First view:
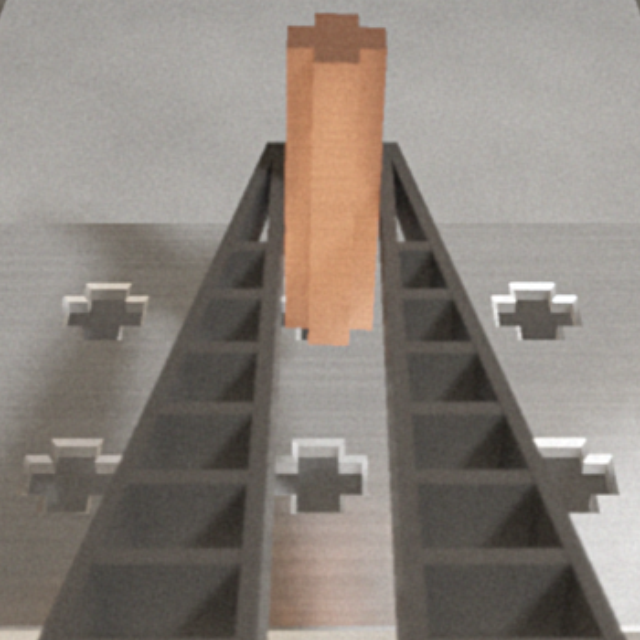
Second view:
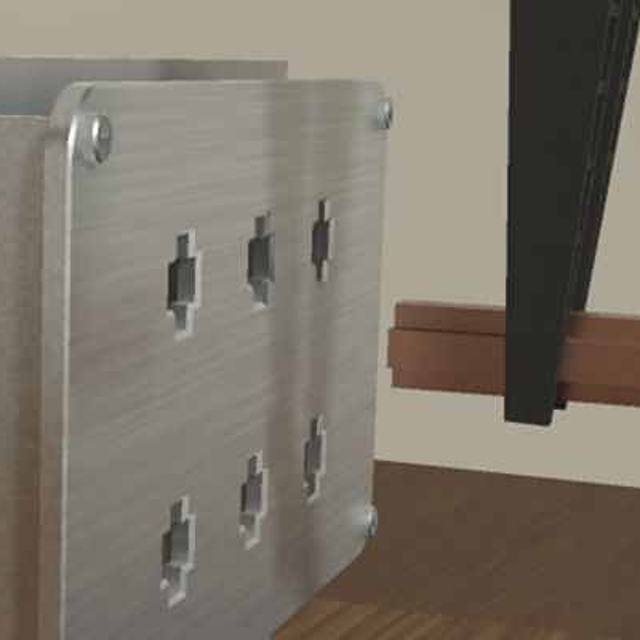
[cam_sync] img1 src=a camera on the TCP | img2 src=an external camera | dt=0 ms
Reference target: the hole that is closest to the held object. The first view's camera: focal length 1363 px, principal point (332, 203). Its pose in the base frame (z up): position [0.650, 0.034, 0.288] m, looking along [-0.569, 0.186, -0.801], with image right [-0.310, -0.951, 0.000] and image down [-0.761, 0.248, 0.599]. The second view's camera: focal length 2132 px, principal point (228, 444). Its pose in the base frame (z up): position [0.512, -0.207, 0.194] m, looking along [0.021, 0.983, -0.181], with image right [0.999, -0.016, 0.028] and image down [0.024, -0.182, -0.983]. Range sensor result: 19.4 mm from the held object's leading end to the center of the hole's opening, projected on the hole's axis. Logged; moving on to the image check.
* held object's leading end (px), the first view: (328, 315)
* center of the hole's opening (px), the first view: (318, 475)
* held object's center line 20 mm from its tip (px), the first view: (332, 190)
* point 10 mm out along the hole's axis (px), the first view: (317, 421)
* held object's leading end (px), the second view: (397, 343)
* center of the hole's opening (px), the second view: (261, 261)
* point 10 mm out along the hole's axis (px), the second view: (334, 265)
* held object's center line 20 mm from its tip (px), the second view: (549, 354)
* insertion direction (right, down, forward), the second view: [-0.96, -0.08, 0.28]
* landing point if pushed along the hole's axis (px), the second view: (256, 333)
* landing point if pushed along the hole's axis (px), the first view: (328, 421)
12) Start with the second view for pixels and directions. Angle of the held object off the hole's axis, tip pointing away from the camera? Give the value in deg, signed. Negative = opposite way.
1
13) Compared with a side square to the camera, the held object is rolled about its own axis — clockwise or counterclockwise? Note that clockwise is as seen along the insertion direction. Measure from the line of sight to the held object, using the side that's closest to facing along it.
counterclockwise
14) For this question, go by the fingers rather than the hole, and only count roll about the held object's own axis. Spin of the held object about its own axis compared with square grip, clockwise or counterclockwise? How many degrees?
0 degrees
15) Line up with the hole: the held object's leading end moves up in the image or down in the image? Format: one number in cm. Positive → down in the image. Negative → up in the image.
-0.97
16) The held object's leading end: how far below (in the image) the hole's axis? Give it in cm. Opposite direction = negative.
0.97
